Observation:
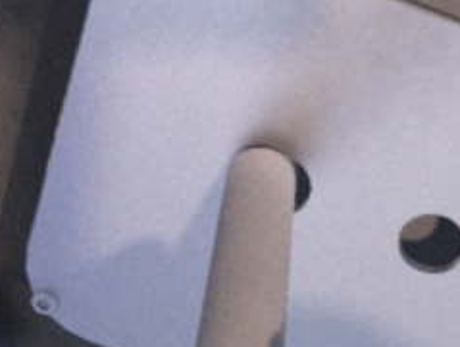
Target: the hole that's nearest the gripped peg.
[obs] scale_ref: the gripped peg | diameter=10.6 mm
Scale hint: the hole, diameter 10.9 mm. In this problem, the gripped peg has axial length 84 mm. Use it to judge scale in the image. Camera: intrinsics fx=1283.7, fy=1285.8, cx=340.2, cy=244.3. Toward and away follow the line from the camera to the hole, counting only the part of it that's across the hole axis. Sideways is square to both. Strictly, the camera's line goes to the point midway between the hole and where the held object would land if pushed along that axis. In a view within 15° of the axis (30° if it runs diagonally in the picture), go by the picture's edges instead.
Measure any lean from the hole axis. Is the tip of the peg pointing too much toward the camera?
No
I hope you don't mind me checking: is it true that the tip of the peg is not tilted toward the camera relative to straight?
Yes
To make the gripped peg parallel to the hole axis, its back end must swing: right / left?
Left
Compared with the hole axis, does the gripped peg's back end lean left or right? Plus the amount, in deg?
6.4° right
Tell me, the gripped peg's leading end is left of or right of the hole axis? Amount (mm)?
3 mm left
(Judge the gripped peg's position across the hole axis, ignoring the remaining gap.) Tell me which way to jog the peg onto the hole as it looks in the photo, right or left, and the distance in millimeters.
Right, 3 millimeters
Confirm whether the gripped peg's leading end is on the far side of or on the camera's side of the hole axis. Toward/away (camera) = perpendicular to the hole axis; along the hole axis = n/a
Camera's side
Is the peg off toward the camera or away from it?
toward
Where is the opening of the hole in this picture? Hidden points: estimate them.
(276, 185)
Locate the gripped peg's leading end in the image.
(261, 177)
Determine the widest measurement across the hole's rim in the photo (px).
70
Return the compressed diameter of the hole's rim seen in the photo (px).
60
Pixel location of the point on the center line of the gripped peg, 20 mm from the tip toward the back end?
(253, 239)
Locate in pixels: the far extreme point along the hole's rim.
(265, 213)
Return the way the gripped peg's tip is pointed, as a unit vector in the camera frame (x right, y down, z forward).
[0.00, -0.48, 0.88]
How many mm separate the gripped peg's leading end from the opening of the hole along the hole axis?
3 mm
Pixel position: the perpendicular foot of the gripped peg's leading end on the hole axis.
(273, 193)
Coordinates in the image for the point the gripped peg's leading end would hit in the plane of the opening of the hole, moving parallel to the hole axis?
(264, 169)
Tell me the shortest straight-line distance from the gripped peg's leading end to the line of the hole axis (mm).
3
